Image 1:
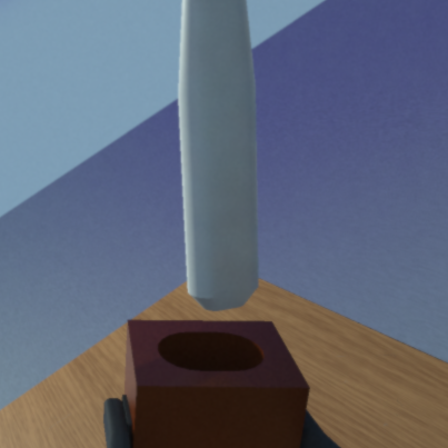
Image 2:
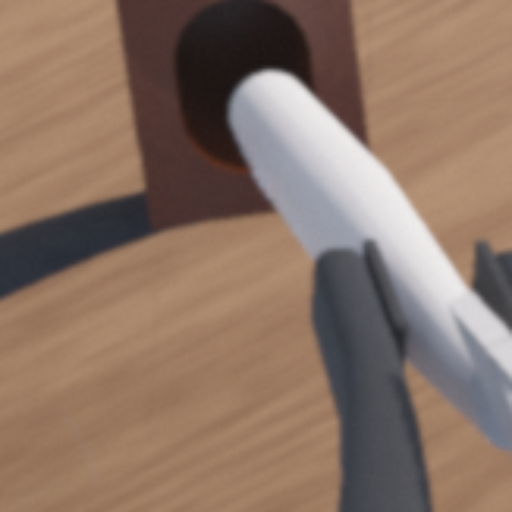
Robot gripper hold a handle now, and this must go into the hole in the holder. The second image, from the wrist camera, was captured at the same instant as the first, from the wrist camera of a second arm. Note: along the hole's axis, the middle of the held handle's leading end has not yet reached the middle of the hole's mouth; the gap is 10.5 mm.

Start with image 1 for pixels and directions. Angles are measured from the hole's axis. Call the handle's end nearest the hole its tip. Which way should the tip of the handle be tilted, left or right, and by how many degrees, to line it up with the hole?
Left, 7.2 degrees
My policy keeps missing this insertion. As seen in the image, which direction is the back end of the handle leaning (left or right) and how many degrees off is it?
Left, 7.2 degrees
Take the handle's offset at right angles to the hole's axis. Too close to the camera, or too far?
Too far.
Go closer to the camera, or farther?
Closer.
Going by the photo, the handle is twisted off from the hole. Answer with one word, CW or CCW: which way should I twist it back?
CW
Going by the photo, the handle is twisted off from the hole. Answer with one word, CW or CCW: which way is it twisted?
CCW
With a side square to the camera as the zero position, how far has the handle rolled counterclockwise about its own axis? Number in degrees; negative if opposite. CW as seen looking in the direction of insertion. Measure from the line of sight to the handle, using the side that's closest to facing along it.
25.8
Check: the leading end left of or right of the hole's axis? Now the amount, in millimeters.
1.9 mm right
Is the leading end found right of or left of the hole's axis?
right
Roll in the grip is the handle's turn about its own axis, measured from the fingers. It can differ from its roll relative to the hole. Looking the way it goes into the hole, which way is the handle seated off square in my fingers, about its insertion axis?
Counterclockwise
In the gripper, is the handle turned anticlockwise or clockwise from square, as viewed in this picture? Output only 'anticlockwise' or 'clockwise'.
anticlockwise
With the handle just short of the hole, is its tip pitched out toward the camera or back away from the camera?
Out toward the camera
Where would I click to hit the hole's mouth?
[210, 350]
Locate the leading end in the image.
[223, 304]
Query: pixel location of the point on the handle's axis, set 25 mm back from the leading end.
[220, 196]
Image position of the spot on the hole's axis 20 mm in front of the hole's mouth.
[218, 271]
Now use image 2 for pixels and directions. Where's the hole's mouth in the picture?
[245, 85]
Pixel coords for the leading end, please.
[274, 128]
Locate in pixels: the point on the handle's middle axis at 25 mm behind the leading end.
[315, 177]
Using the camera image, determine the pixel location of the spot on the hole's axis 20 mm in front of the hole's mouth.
[257, 137]
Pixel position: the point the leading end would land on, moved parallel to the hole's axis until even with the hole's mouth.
[266, 101]
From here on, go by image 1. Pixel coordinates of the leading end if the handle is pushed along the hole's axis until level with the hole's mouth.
[219, 345]
